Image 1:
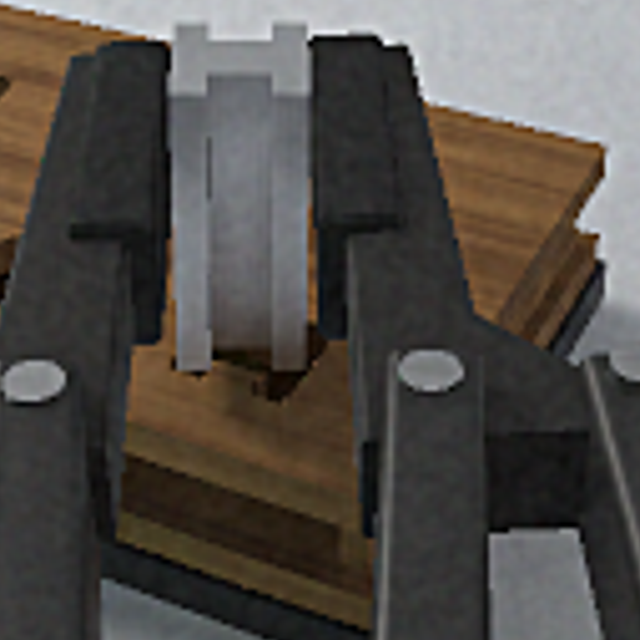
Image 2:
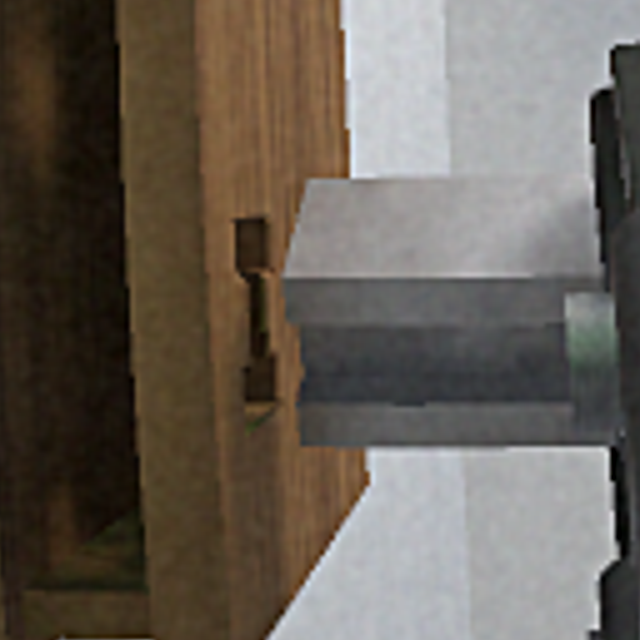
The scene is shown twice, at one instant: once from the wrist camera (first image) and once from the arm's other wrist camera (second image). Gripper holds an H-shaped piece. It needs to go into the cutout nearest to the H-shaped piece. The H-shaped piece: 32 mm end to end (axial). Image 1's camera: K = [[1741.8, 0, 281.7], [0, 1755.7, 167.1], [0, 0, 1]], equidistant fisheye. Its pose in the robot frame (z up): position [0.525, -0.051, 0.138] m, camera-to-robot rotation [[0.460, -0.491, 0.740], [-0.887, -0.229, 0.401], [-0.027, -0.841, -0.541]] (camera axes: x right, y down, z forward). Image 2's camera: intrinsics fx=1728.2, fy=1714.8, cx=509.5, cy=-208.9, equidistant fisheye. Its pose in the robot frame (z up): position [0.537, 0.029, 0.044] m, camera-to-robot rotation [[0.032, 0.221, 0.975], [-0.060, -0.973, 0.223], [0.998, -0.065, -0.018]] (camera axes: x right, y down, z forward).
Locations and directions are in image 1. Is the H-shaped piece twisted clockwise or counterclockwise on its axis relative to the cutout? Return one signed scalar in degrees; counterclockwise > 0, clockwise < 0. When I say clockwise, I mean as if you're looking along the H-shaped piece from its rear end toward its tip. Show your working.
Across its tip, its midline runs from [179, 329] to [303, 329]
Matched to the cutout, that would run from [187, 311] to [296, 348]
So it's rolled about 28° counterclockwise
So: 28
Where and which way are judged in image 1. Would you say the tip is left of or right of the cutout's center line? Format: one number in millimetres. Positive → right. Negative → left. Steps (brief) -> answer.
Tip at [241, 329], cutout at [255, 347]
Gap along the axis ≈ 3.3 mm
Pushed straight in, it lands at [242, 354]
Its miss has a component of 12.4 px left
Scale that way ≈ 9.54 px/mm
Offset = 12.4 / 9.54 = 1.3 mm
So: -1.3
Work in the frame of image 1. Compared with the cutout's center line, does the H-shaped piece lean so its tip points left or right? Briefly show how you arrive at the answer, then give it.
Tip at [241, 329]
30 mm back along its center line: [240, 78]
If it were straight, that would be at [228, 75]
The difference has a component of 11.3 px right
At about 10.66 px/mm, that's 11.3 / 10.66 = 1.1 mm
Its rear end leans asin(1.1 / 30) = 2° that way, so its tip points left
So: Left
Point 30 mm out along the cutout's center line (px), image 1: [243, 99]
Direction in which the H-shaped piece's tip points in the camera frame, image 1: [-0.01, 0.83, 0.56]
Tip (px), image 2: [304, 310]
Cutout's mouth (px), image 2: [258, 319]
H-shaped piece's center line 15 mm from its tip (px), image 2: [538, 308]
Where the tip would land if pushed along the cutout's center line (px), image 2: [254, 311]
